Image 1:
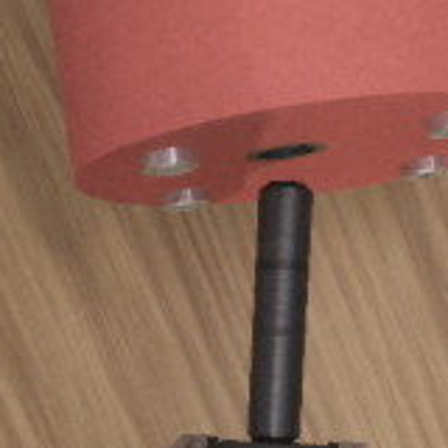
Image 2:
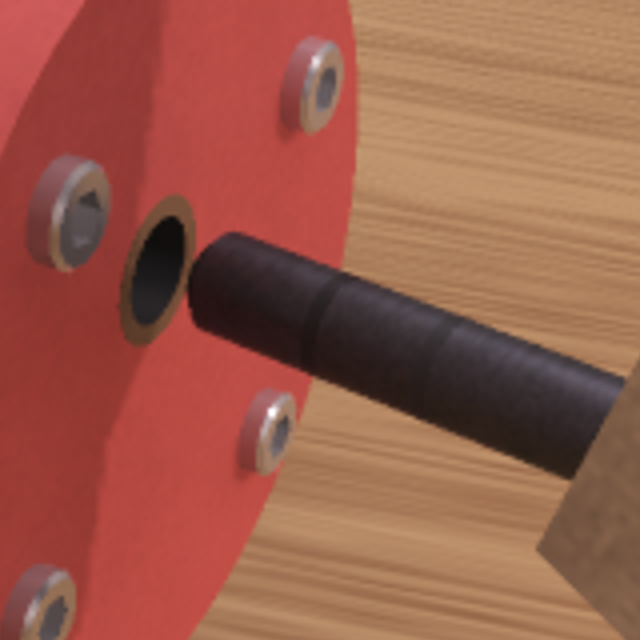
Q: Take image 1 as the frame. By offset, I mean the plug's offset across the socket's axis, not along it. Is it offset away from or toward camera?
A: Toward
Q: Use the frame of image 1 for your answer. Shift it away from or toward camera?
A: Away
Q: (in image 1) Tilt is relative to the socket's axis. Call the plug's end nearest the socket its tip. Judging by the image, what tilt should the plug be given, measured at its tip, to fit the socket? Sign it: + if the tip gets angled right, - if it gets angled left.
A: -10°
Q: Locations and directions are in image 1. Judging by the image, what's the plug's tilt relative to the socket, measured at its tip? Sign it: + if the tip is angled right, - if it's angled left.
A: 10°
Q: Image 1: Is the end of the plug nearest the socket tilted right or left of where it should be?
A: right
